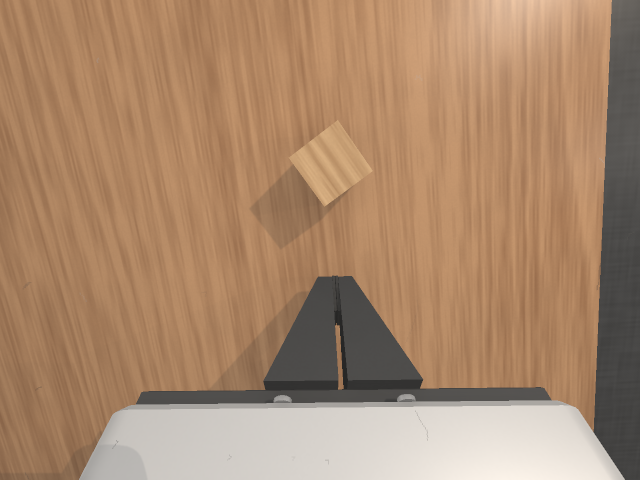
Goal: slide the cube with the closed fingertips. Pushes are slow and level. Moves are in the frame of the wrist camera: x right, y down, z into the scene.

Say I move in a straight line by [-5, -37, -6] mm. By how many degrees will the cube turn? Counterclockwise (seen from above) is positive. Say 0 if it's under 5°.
-8
